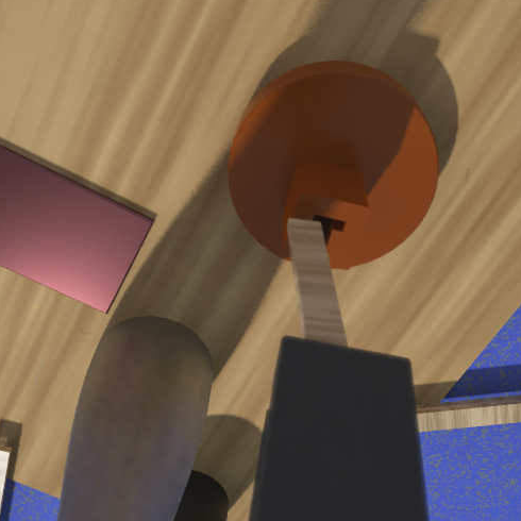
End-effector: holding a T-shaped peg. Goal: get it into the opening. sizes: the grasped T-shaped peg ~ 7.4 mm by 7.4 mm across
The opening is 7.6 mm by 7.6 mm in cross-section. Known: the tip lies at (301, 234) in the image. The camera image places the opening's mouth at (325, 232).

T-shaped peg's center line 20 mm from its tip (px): (309, 278)
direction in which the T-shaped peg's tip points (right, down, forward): [-0.03, -0.53, 0.85]
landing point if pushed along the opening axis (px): (301, 225)
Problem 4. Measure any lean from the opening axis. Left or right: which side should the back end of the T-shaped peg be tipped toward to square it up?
Left
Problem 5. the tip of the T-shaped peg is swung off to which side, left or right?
left
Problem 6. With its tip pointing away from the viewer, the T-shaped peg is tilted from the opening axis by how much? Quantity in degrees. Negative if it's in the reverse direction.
-1
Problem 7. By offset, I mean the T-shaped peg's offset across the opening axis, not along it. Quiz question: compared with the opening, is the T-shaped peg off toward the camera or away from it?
Toward it
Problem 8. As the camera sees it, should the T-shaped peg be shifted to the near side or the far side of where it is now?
the far side
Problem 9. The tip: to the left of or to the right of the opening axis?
left
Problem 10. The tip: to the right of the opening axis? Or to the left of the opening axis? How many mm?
5.6 mm left
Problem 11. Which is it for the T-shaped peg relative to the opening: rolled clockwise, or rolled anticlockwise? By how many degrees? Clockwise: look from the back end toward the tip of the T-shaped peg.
5° anticlockwise
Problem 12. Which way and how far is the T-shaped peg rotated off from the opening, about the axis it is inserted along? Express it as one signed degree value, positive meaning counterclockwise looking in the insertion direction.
+5°
